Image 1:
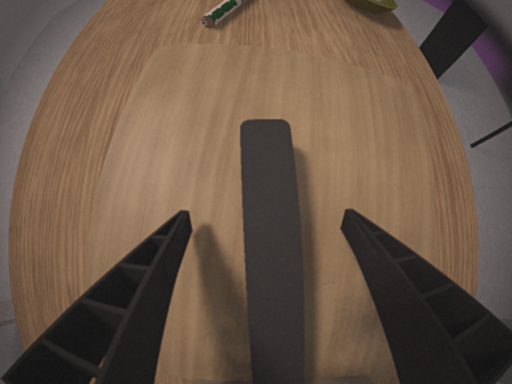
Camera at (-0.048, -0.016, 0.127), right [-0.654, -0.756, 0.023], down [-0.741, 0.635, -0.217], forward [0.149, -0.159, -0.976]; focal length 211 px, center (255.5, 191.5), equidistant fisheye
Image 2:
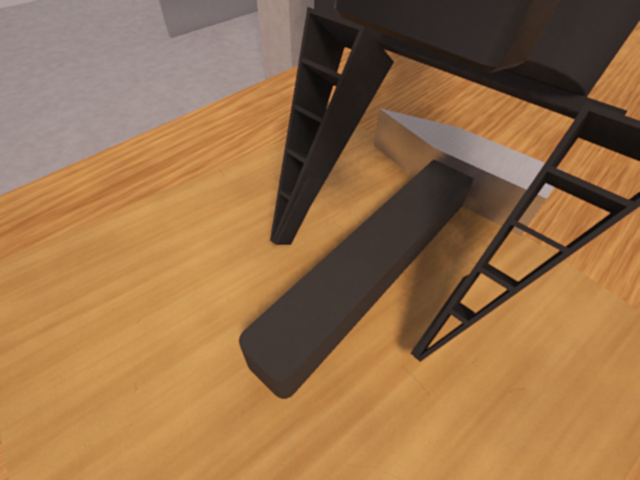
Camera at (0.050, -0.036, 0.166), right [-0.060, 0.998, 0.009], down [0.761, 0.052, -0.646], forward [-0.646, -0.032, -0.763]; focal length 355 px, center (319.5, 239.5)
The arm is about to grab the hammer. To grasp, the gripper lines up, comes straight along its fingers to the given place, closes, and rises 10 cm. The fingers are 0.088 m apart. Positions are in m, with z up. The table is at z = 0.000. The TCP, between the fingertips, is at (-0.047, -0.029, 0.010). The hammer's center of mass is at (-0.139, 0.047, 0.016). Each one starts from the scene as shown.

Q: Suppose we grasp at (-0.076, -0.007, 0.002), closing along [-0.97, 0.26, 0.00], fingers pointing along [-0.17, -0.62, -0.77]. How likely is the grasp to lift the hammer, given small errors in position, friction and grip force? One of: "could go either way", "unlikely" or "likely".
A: unlikely

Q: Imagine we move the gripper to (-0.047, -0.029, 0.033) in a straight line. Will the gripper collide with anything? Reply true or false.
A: false
